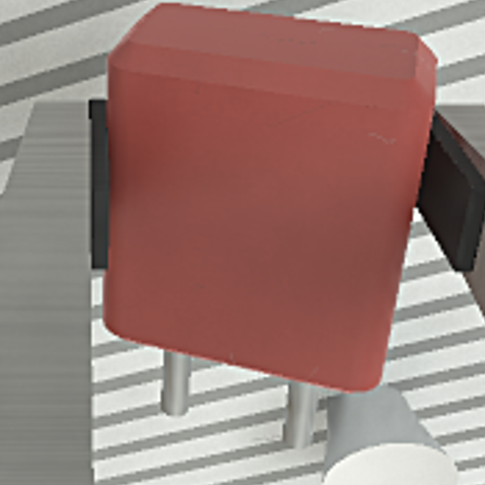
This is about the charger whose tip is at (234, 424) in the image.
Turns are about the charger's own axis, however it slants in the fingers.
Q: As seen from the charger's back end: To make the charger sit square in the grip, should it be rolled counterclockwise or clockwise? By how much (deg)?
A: 19.4° counterclockwise
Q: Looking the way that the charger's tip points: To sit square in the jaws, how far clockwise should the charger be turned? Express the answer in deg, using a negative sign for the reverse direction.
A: -19.4
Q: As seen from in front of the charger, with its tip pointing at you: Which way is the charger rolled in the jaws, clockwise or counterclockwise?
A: Counterclockwise
